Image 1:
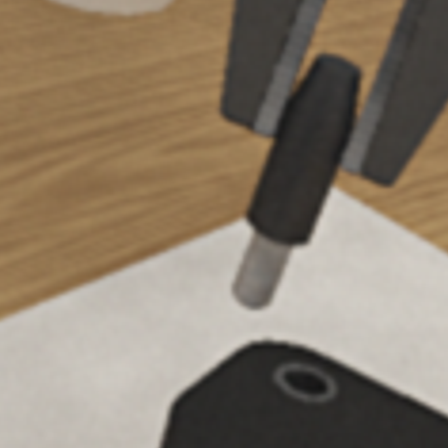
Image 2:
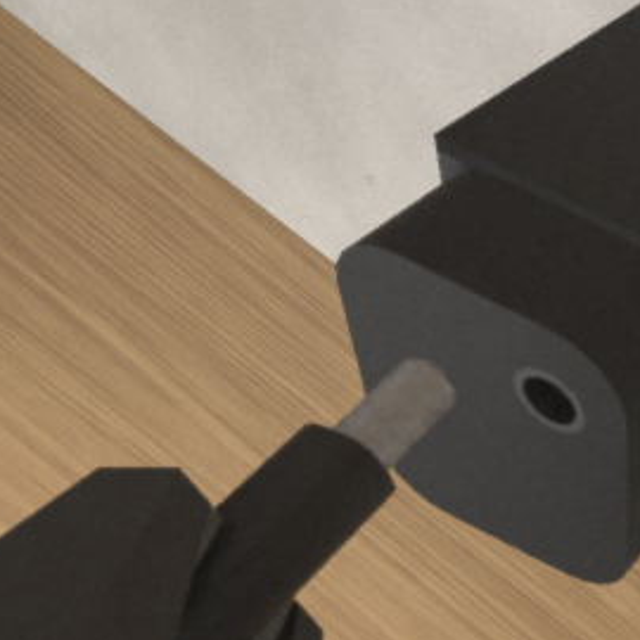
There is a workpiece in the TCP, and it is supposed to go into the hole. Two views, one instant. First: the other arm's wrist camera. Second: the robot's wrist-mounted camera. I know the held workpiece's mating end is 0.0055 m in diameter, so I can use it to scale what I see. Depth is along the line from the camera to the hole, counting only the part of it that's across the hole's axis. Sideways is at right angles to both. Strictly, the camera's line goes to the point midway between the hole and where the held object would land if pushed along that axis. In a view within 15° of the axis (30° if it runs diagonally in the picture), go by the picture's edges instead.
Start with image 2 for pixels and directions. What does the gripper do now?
Swing the workpiece's tail end 4 deg up in the image and 4 deg towards the camera, pivoting on its tip. Shift the workpiece 8.6 mm down in the image and 5.4 mm away from the camera. Then push it straight in.
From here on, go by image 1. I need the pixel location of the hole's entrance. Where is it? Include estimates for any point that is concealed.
(305, 382)
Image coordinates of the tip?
(248, 301)
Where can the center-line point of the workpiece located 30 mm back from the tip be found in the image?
(330, 88)
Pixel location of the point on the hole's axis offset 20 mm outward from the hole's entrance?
(347, 246)
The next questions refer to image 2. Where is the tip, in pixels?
(435, 375)
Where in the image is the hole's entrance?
(549, 400)
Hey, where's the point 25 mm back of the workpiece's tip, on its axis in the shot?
(220, 586)
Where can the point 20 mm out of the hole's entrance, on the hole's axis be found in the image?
(409, 533)
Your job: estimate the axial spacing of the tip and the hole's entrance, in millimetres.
9.5 mm
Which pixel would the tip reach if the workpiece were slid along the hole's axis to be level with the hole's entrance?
(504, 317)
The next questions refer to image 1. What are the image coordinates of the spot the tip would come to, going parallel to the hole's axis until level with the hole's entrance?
(231, 365)
